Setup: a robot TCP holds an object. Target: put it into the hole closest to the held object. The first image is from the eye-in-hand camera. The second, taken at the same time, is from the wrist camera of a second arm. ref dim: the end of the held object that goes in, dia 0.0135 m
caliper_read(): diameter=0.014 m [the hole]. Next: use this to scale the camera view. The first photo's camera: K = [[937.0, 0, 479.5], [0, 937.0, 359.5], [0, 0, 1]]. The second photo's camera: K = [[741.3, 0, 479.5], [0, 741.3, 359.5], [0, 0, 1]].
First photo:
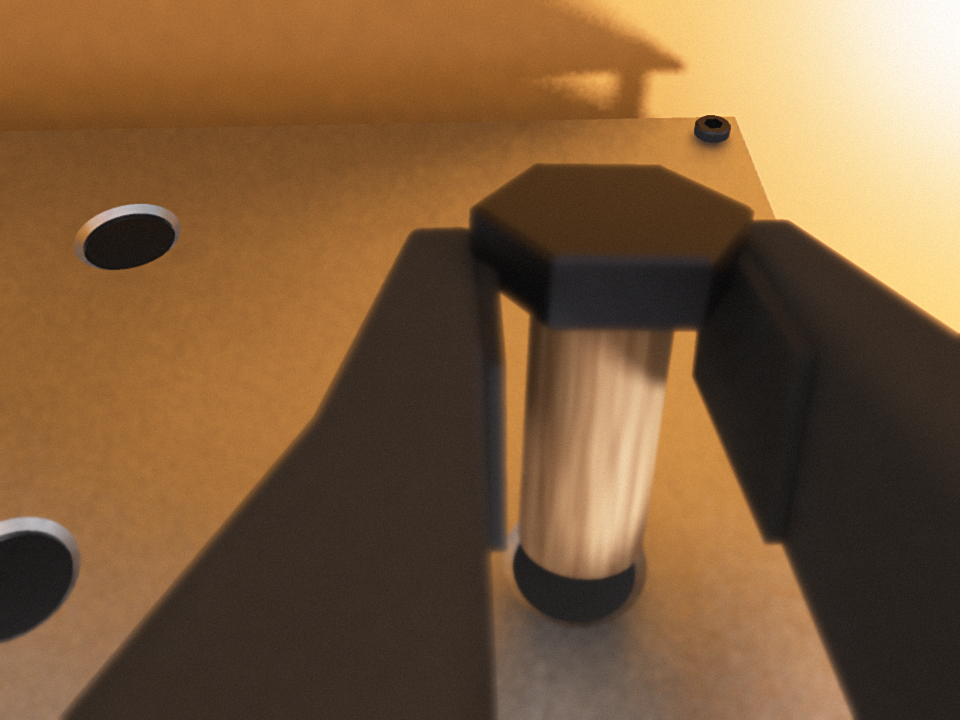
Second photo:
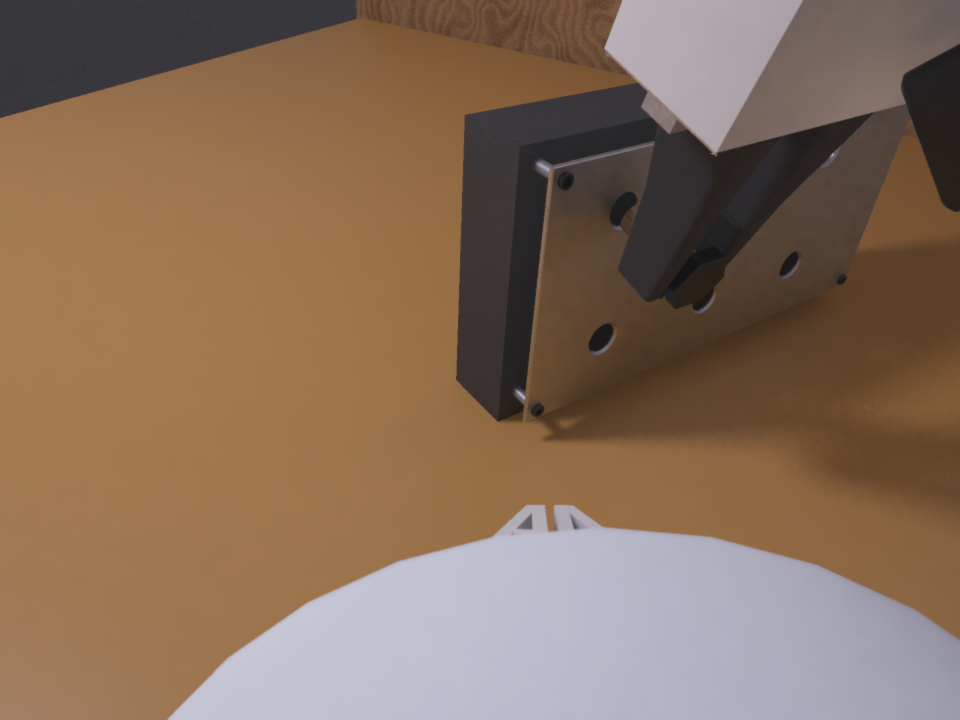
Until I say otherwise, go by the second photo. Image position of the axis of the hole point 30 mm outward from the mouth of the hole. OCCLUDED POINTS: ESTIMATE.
(683, 243)
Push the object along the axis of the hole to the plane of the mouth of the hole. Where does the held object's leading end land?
(625, 210)
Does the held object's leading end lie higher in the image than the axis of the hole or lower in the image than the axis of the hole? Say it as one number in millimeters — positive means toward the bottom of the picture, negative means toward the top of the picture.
+0.2
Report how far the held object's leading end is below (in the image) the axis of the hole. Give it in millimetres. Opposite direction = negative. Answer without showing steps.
+0.2
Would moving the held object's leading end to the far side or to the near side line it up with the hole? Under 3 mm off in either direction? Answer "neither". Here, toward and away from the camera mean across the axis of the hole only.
neither
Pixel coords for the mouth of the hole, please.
(625, 210)
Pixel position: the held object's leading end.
(635, 216)
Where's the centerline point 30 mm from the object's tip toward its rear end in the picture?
(685, 269)
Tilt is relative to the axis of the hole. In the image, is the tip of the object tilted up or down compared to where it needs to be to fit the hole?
up
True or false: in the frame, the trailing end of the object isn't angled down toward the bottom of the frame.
False
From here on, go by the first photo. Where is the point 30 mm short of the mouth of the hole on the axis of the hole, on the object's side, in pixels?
(598, 383)
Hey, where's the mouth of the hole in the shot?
(574, 561)
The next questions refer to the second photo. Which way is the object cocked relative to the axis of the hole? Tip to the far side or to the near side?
near side
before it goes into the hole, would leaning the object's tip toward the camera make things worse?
yes
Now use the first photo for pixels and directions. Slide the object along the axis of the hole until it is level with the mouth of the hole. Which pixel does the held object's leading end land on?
(576, 561)
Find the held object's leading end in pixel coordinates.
(580, 534)
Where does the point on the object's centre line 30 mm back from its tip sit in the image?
(604, 287)
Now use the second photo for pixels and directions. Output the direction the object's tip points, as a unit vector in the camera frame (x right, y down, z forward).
[-0.50, -0.72, 0.48]
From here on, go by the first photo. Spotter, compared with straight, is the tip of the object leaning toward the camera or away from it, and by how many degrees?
Toward the camera, 15°
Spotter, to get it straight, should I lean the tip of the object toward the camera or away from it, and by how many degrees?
Away from the camera, 15°
